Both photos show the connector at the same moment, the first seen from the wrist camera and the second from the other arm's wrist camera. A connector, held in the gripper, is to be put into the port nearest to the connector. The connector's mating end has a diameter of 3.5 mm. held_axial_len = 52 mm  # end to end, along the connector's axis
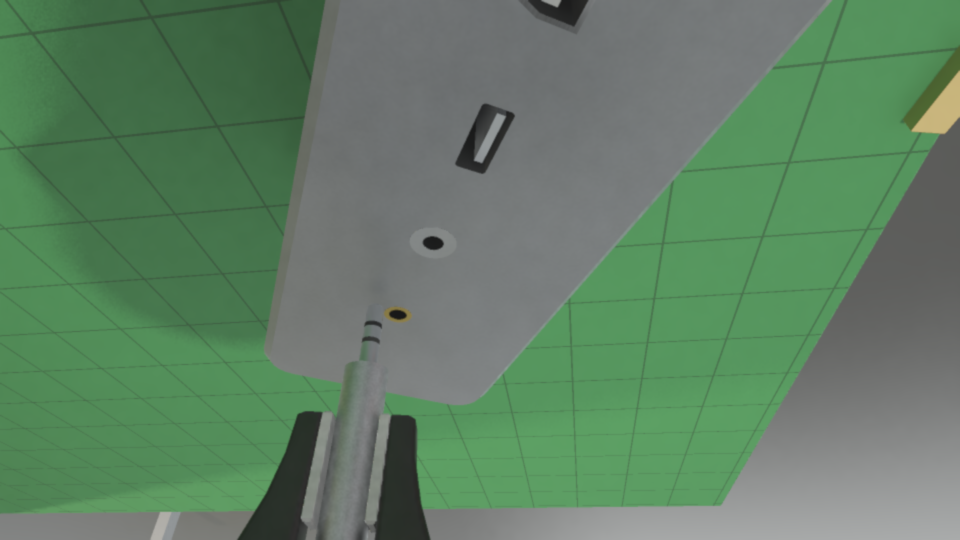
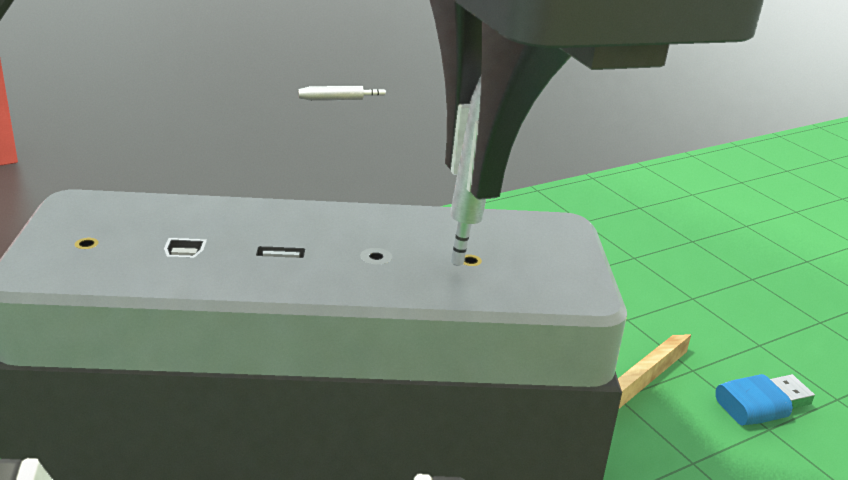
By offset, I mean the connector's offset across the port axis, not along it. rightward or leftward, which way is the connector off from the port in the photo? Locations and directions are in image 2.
leftward
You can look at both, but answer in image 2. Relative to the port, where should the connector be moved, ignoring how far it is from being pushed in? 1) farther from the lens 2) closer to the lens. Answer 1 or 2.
1
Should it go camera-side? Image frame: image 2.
No.
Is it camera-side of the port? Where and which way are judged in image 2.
Yes.
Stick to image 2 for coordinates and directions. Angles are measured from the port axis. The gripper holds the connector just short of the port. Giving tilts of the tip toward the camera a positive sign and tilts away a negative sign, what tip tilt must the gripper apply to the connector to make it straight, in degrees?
-3°
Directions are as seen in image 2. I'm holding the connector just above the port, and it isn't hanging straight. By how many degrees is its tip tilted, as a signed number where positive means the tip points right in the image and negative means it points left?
-5°
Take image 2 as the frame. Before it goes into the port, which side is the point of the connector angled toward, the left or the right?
It's angled toward the left.
